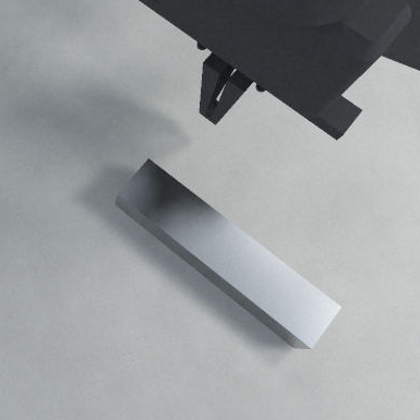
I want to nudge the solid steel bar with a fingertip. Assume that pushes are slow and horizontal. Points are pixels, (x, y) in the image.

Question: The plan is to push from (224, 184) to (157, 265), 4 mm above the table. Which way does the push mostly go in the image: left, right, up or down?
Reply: down

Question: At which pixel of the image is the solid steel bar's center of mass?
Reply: (220, 252)

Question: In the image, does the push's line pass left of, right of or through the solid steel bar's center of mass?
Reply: Left of it

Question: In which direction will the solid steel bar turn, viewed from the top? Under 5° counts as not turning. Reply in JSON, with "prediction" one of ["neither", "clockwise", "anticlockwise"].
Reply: {"prediction": "anticlockwise"}
